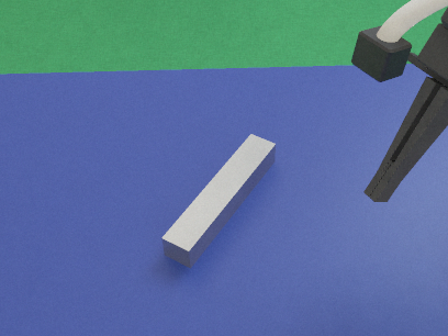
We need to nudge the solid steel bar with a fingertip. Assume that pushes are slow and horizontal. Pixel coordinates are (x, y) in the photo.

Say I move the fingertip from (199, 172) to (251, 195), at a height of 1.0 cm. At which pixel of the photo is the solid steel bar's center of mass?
(222, 196)

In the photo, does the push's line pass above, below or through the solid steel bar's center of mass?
Above it

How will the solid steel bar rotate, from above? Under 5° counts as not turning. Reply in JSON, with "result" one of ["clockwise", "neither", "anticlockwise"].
{"result": "clockwise"}
